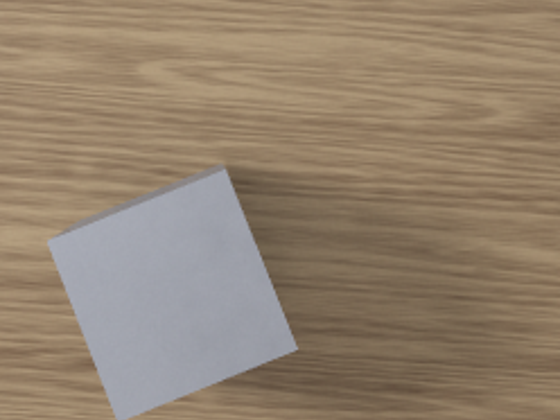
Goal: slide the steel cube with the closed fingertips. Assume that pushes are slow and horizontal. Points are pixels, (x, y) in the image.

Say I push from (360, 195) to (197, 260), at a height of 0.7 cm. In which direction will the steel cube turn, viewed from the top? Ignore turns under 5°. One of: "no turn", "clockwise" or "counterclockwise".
no turn
